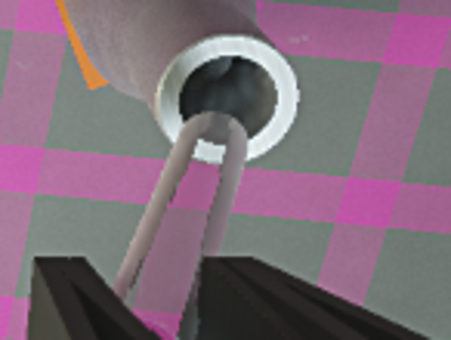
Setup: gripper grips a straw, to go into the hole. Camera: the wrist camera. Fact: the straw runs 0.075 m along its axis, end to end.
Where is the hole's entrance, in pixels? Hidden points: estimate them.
(227,100)

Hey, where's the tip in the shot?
(212,144)

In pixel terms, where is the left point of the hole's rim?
(178,98)

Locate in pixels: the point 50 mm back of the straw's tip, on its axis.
(168,268)

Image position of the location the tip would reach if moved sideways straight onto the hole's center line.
(247,126)

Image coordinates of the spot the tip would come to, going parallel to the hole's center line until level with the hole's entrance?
(195,117)

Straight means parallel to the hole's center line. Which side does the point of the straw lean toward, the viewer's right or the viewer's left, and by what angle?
The viewer's right, 15°

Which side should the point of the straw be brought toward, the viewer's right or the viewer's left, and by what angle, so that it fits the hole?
The viewer's left, 15°

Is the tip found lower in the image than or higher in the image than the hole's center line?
lower

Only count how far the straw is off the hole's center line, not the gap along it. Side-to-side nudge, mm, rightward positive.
4 mm
